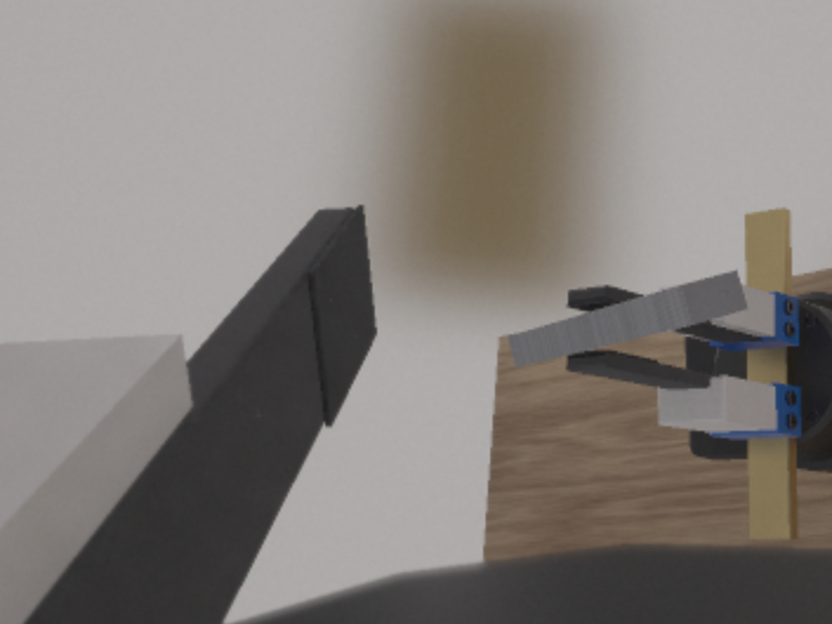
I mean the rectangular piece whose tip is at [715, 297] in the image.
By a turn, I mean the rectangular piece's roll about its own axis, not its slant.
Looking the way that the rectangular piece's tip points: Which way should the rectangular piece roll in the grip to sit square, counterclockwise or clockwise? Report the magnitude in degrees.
counterclockwise, 18.8°
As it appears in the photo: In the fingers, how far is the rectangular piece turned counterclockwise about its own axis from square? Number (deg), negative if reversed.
18.8
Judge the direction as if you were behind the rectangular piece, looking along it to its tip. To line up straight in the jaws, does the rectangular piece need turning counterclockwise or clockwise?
counterclockwise
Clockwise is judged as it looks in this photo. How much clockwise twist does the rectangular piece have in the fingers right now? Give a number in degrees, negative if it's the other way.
-18.8
